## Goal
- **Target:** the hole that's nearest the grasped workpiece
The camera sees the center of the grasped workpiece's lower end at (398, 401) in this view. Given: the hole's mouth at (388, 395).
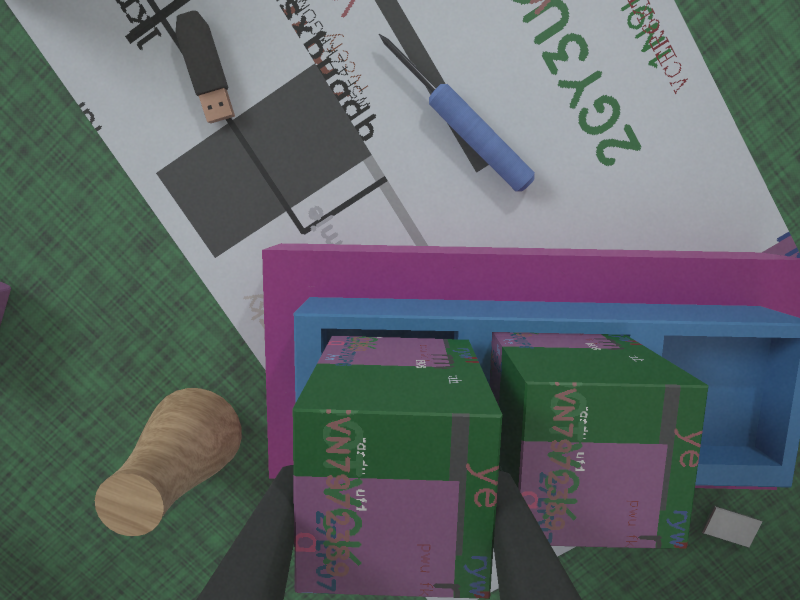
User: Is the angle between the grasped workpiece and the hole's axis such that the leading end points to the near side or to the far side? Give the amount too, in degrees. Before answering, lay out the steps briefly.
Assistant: Leading end at (398, 401)
50 mm back along its center line: (396, 470)
If it were straight, that would be at (396, 470)
The difference has a component of 0.0 px to the far side
At about 3.39 px/mm, that's 0.0 / 3.39 = 0.0 mm
Its back end leans asin(0.0 / 50) = 0° that way
Answer: 0 degrees
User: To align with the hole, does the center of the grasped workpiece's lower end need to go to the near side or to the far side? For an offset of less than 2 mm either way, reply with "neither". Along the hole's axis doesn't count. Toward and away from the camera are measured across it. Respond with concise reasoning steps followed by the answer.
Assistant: Leading end at (398, 401), hole at (388, 395)
Gap along the axis ≈ 3.3 mm
Pushed straight in, it lands at (398, 398)
Its miss has a component of 2.8 px to the far side
Scale that way ≈ 2.56 px/mm
Offset = 2.8 / 2.56 = 1.1 mm
Answer: neither
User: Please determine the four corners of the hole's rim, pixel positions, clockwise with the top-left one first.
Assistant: (321, 328), (458, 331), (453, 458), (322, 455)
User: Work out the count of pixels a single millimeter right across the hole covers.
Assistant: 2.7
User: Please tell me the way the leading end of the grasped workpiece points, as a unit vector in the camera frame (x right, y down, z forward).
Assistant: [0.01, -0.19, 0.98]
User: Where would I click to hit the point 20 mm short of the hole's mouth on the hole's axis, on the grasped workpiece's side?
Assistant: (386, 416)
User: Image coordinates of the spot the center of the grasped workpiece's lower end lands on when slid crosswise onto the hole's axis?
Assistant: (388, 398)
